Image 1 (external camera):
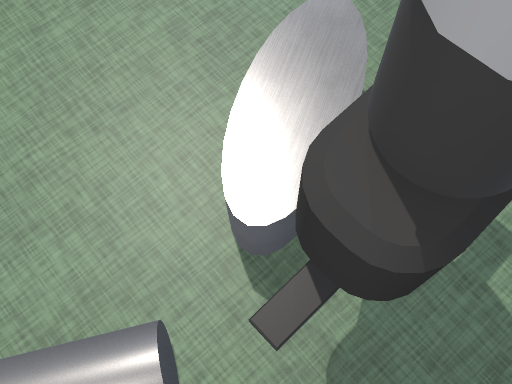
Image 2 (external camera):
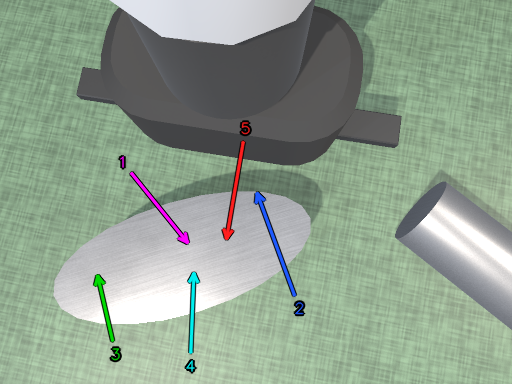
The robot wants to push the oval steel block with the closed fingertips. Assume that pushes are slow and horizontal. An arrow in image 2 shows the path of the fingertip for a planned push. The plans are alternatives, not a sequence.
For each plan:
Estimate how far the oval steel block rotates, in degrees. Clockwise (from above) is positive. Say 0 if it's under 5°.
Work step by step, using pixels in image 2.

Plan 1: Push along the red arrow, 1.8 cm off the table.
Center of mass: (190, 256)
Path: (243, 142) to (226, 238)
Looking along the push, its line passes 1.6 cm left of the center of mass.
Pushing on the left turns it clockwise.
Answer: 19

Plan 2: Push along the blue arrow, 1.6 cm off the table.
Center of mass: (190, 256)
Path: (294, 295) to (257, 193)
Looking along the push, its line passes 4.3 cm right of the center of mass.
Pushing on the right turns it counterclockwise.
Answer: -39
